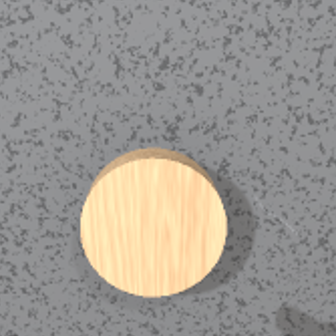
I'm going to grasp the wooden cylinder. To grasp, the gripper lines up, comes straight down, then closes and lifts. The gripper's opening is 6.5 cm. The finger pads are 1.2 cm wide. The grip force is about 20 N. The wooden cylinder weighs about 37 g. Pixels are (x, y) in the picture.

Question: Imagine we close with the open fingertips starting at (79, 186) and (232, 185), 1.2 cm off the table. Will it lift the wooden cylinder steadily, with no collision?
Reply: Yes
